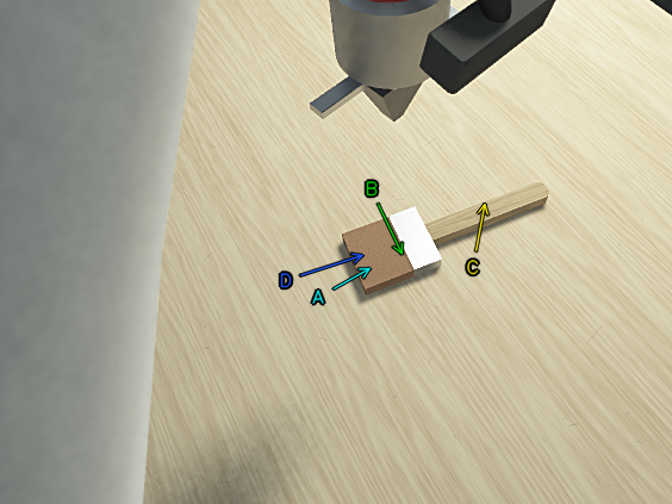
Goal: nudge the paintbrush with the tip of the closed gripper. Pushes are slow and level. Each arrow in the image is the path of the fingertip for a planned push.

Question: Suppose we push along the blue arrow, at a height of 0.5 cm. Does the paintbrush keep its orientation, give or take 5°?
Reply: Yes
